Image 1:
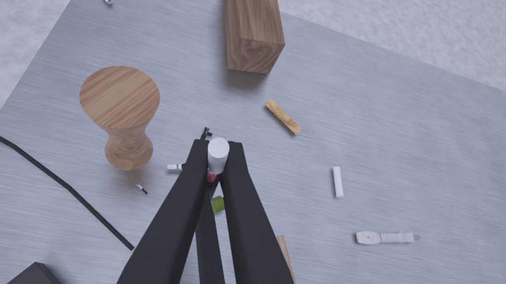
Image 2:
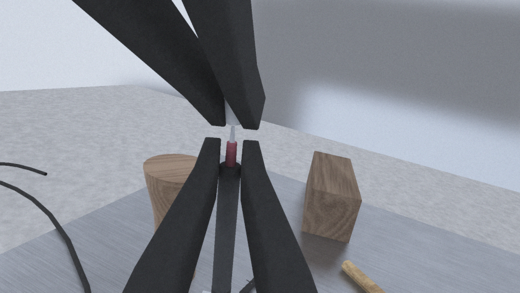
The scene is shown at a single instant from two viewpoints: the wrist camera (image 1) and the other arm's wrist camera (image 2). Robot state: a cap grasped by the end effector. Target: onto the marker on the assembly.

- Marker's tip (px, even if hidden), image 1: (214, 166)
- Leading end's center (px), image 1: (216, 166)
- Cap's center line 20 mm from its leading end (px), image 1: (217, 158)
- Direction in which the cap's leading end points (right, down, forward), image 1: [-0.14, 0.28, 0.95]
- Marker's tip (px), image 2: (233, 126)
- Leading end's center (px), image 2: (235, 122)
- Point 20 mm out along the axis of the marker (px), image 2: (235, 88)
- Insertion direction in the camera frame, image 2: [-0.10, 0.94, 0.32]
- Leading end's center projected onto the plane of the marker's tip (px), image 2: (234, 127)
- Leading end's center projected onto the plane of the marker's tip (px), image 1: (215, 167)

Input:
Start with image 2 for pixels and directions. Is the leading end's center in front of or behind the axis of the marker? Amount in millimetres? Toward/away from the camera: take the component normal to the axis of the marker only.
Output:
0.9 mm in front

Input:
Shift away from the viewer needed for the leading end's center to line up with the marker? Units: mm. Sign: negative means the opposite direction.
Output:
0.9

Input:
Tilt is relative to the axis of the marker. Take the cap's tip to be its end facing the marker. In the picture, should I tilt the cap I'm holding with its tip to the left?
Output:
Yes

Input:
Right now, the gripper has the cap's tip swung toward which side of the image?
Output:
Right

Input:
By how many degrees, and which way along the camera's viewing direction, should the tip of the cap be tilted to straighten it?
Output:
6.5° toward the camera

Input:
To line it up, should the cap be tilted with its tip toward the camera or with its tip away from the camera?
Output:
Tilt it 6.5° with its tip toward the camera.

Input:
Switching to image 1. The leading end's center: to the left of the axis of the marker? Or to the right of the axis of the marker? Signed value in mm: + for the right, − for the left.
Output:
1.1

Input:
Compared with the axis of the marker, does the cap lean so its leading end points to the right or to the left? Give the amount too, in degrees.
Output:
2.2° right

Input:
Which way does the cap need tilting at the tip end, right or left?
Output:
Left
